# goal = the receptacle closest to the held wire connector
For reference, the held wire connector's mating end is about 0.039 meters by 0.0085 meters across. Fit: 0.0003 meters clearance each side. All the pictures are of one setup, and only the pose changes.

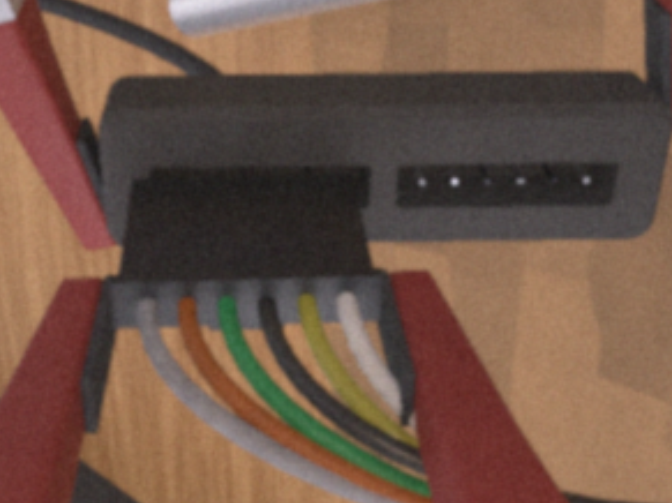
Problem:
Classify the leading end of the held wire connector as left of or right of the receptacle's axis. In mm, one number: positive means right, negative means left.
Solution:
-3.1
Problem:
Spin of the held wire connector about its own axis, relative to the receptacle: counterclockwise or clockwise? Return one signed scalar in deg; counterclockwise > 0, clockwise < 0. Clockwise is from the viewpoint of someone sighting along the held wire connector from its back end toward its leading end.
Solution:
1
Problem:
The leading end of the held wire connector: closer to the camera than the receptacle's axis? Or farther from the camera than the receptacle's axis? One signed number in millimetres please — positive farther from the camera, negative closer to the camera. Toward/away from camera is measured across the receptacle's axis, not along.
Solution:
0.0
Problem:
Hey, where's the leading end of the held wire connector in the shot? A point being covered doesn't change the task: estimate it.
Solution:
(242, 195)
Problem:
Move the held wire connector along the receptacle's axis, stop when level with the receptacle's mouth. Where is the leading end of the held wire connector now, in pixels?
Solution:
(242, 189)

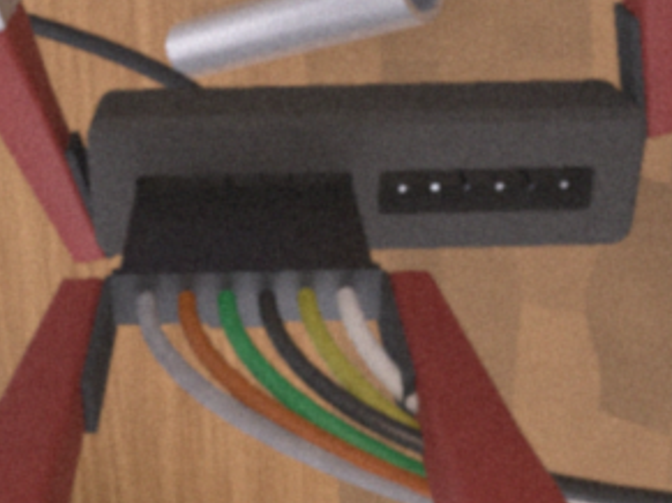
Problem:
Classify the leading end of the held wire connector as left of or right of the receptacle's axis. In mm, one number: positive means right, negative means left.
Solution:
0.0
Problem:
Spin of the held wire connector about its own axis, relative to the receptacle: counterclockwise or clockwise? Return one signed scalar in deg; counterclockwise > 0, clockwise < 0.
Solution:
0
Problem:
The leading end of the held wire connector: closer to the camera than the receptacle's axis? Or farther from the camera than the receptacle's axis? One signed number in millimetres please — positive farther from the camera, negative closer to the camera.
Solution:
0.0
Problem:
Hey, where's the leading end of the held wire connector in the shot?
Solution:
(244, 207)
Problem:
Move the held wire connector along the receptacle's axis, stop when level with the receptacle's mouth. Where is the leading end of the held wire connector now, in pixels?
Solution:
(244, 195)

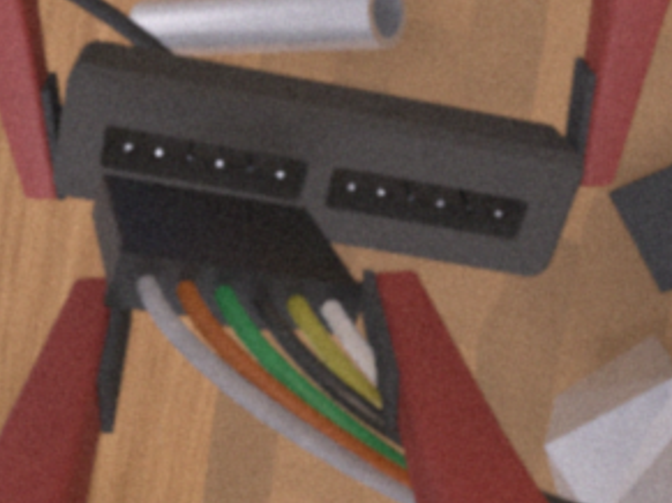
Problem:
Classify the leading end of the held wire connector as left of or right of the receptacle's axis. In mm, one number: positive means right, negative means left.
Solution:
0.4
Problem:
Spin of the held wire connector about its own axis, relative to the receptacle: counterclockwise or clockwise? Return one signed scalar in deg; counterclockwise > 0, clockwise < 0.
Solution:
-6
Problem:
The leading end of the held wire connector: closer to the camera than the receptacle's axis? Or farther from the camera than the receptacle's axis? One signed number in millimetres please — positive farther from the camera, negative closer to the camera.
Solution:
2.3
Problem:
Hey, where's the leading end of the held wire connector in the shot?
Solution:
(202, 211)
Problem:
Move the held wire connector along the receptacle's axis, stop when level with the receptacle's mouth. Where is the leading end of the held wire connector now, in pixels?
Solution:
(205, 175)

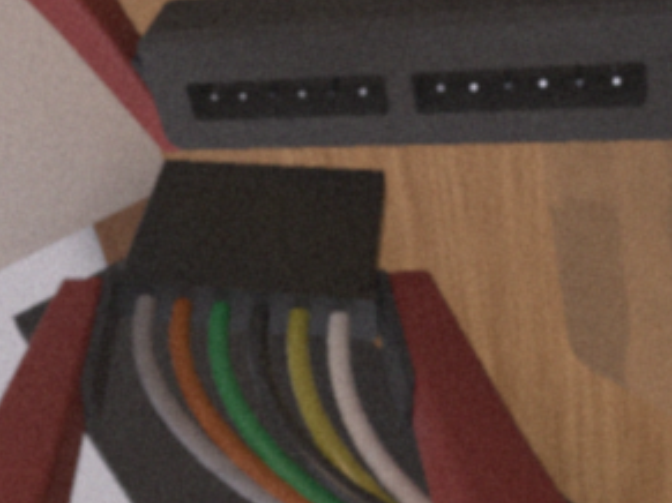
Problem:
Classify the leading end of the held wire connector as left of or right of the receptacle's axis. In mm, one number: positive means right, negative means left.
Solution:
3.3
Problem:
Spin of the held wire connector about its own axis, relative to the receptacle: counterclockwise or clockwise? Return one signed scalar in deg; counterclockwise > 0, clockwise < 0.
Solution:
-7
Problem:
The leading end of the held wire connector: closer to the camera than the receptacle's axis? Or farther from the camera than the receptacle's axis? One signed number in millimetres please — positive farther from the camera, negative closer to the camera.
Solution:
1.3
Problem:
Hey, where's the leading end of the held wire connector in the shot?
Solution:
(273, 180)
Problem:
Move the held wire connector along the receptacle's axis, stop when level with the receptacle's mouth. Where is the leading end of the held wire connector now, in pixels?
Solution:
(299, 109)

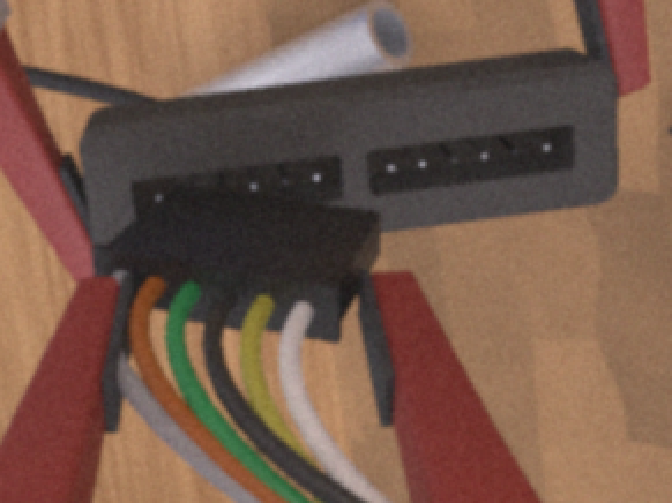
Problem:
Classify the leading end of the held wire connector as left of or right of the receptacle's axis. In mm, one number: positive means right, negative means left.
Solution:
5.5
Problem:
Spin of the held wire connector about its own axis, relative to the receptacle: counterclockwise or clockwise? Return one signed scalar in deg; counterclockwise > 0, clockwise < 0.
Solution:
-5
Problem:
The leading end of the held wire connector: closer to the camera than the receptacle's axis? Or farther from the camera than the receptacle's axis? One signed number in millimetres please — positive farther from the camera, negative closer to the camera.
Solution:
3.0
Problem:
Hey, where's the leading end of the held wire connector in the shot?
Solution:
(274, 218)
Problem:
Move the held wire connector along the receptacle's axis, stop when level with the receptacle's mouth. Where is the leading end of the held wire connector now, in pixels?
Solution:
(270, 199)

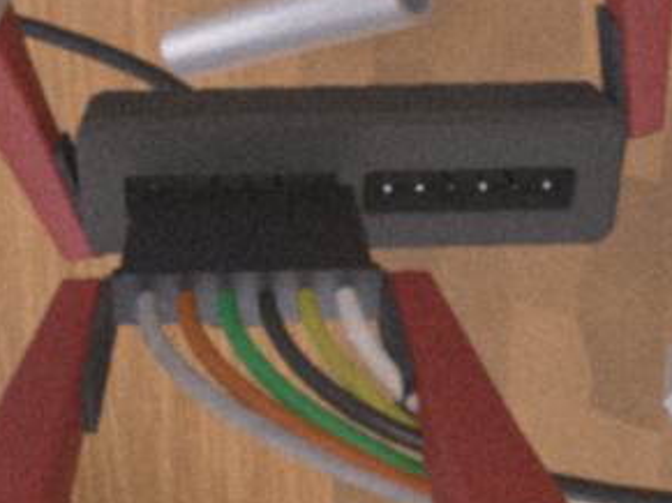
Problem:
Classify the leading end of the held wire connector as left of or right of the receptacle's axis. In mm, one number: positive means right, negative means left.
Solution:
2.4
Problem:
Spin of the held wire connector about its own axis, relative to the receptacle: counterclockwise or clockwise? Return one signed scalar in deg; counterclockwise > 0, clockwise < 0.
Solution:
0
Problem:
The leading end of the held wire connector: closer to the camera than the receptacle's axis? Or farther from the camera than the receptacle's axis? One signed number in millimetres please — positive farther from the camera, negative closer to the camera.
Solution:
-1.1
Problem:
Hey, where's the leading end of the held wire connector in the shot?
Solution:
(244, 207)
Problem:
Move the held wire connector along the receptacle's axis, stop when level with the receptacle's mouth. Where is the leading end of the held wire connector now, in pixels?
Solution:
(244, 190)

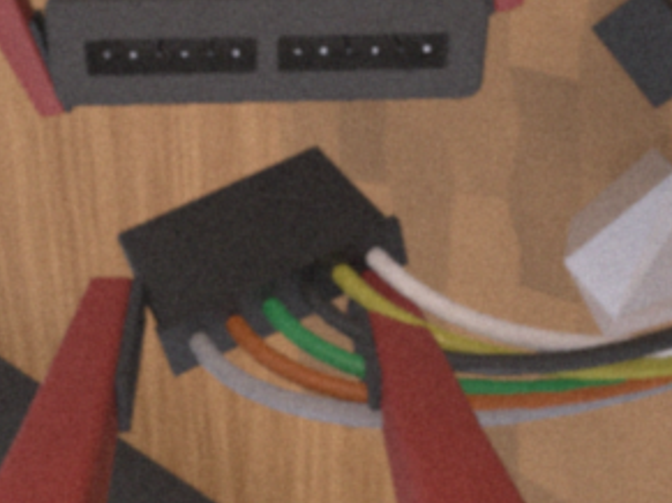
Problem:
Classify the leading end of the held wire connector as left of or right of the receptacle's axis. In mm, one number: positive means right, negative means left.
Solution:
13.1
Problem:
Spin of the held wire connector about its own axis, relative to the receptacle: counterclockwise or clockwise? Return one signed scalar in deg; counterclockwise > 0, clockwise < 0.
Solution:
14
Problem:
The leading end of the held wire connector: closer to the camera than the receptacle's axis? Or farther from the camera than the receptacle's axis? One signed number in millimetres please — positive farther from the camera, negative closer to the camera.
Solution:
3.1
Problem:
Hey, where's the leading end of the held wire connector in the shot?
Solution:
(224, 206)
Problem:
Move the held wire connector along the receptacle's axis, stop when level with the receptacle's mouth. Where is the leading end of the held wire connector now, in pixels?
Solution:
(226, 73)

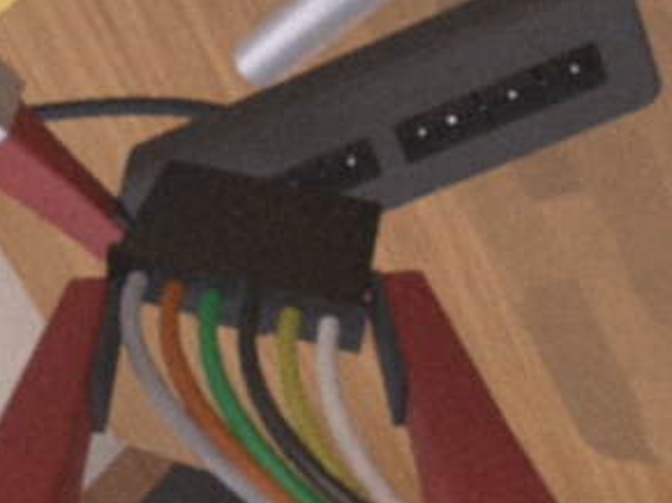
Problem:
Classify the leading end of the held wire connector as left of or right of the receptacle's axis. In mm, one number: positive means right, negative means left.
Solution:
-1.7
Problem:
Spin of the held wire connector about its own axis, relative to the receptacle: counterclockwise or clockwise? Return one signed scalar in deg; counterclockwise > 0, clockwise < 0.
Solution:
-31
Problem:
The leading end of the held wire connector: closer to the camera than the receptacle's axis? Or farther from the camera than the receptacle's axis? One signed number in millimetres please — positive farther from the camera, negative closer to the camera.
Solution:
-5.7
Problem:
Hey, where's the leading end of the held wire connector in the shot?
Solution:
(271, 198)
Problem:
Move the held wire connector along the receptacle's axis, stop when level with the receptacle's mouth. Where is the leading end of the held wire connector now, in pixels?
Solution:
(268, 169)
